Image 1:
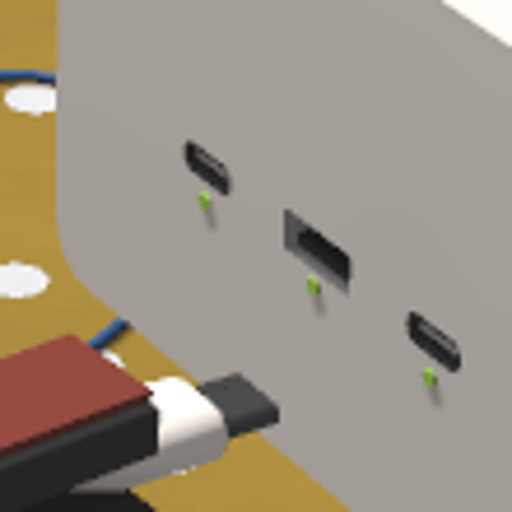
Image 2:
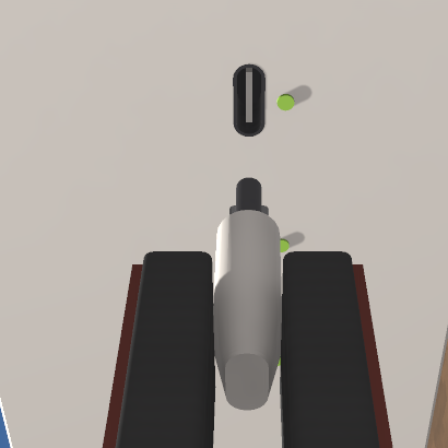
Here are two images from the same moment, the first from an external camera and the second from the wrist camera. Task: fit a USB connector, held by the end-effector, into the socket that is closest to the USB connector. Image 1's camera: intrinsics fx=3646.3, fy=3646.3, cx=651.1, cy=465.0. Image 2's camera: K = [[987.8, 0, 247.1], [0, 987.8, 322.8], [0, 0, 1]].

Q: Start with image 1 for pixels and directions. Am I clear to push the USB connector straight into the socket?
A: Yes. It's lined up and straight, so slide it straight in.
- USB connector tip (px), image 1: (258, 397)
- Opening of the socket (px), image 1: (433, 341)
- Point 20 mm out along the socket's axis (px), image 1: (270, 394)
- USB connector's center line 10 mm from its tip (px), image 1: (172, 425)
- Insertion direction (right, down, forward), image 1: [0.78, -0.28, 0.56]
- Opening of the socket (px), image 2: (249, 101)
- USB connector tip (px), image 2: (248, 210)
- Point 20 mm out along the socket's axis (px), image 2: (249, 202)
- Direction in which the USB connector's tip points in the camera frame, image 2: [0.01, -0.68, 0.74]
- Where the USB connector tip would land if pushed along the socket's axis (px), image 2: (248, 101)
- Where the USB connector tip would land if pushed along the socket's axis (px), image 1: (433, 341)
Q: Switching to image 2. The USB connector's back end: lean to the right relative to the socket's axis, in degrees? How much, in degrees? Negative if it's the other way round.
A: 0
